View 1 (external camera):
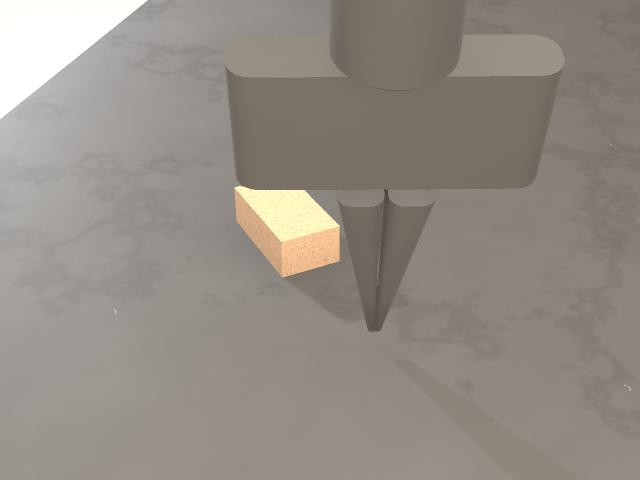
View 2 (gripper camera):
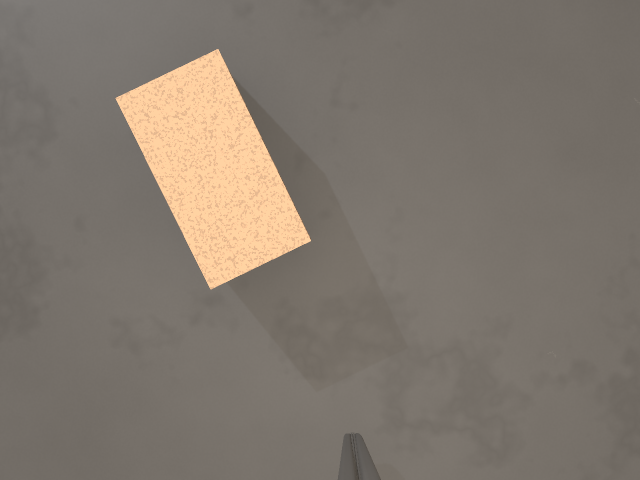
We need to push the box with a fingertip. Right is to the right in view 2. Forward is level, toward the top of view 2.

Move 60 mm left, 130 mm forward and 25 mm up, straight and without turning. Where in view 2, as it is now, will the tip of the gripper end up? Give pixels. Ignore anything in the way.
(162, 53)

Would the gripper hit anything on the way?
Yes.

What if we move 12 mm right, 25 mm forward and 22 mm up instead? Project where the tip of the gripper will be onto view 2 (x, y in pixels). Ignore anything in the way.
(397, 392)
